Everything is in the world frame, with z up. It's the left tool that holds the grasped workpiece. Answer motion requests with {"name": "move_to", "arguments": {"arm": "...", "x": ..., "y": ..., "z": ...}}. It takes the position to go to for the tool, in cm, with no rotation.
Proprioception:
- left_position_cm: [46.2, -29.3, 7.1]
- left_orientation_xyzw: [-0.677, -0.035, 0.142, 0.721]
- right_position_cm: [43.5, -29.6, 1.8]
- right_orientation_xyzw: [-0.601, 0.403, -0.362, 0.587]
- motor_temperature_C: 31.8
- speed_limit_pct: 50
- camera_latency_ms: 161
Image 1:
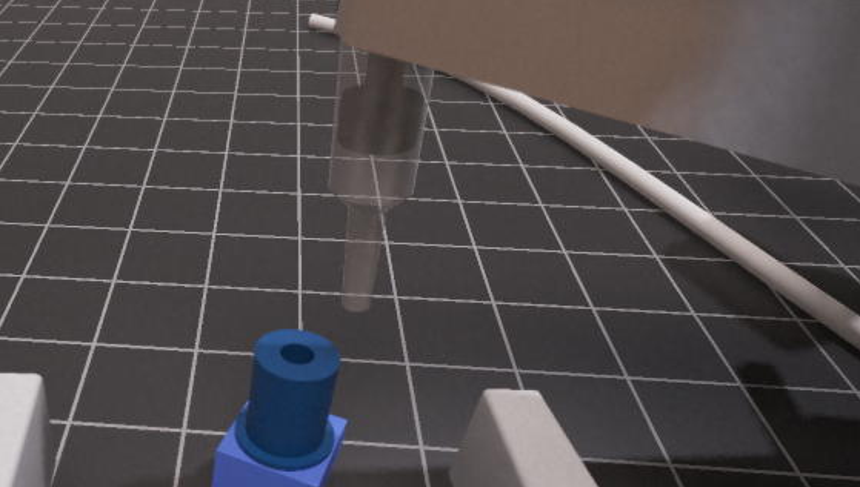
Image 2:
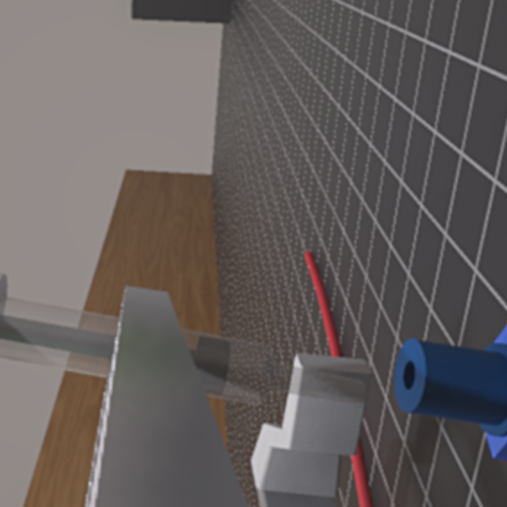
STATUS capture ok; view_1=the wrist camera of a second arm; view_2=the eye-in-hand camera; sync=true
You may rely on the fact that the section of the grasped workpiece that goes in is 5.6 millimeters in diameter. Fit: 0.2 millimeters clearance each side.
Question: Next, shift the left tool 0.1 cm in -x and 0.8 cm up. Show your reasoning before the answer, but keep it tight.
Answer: Now at [46.2, -29.3, 7.1]
Move by [-0.1, 0.0, 0.8]
x: 46.2 - 0.1 = 46.1
y: -29.3 + 0.0 = -29.3
z: 7.1 + 0.8 = 7.9
Answer: {"name": "move_to", "arguments": {"arm": "left", "x": 46.1, "y": -29.3, "z": 7.9}}
